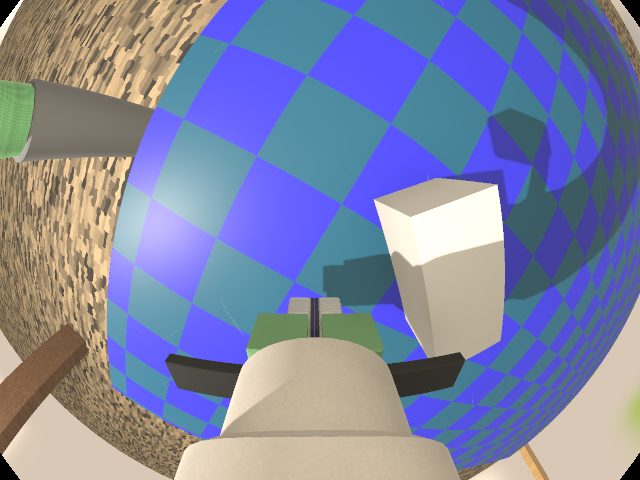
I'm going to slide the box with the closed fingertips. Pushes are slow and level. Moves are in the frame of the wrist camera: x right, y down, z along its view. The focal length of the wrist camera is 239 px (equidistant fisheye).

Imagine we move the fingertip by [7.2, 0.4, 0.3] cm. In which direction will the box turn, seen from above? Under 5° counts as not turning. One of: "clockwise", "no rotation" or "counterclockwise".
counterclockwise

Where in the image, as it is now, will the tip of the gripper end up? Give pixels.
[435, 312]

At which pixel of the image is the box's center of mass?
[443, 271]

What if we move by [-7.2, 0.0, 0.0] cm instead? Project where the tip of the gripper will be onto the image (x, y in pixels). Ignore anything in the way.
[194, 306]

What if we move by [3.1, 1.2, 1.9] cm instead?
[365, 320]

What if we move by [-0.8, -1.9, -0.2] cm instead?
[298, 278]

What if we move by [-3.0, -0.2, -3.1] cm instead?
[243, 328]

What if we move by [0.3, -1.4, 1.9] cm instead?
[319, 281]
